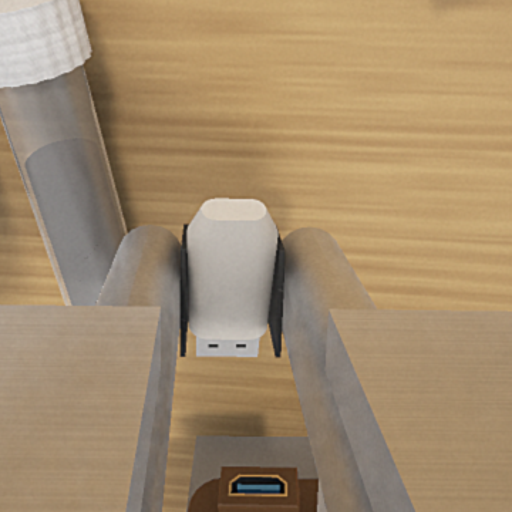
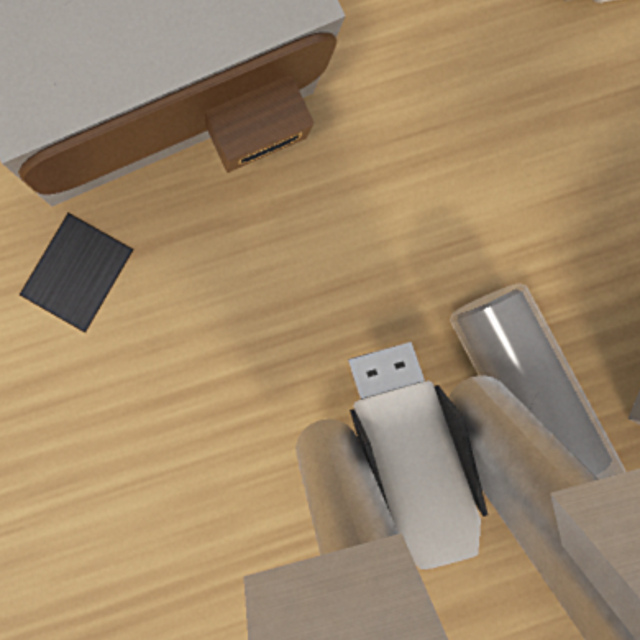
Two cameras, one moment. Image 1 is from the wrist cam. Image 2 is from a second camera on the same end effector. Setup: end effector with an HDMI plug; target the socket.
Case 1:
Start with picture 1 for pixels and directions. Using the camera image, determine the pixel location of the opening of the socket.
[258, 485]

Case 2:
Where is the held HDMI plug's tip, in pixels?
[226, 348]

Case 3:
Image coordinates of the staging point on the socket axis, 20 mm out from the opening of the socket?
[251, 436]

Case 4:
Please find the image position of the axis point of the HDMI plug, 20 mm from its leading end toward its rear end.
[229, 292]

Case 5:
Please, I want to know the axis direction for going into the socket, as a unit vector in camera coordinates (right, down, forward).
[0.12, 0.87, 0.49]

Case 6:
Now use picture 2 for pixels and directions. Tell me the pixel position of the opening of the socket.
[269, 149]

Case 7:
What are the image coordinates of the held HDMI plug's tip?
[378, 351]

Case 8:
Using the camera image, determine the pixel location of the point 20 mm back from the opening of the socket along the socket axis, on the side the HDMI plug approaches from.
[306, 229]

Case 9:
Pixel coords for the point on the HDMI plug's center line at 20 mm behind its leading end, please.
[409, 442]

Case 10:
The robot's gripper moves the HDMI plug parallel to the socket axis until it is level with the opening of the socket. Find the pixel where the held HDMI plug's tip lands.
[281, 144]

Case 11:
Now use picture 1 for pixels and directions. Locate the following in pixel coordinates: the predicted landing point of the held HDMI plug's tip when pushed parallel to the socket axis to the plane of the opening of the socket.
[247, 486]

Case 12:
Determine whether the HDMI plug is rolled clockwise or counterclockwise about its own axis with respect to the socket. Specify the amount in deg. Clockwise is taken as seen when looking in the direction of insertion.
5 degrees counterclockwise

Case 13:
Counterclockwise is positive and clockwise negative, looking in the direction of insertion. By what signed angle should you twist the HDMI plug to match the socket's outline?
-5°

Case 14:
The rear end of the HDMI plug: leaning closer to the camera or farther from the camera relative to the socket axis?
closer

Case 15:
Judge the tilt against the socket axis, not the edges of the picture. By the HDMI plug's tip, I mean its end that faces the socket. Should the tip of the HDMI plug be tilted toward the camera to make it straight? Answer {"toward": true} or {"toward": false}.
{"toward": true}

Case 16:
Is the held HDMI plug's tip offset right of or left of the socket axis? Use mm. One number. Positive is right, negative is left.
-2.9

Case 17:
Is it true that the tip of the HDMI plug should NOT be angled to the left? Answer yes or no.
yes

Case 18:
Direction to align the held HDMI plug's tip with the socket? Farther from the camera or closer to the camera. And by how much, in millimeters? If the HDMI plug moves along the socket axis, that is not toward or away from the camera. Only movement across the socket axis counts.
0.2 mm closer
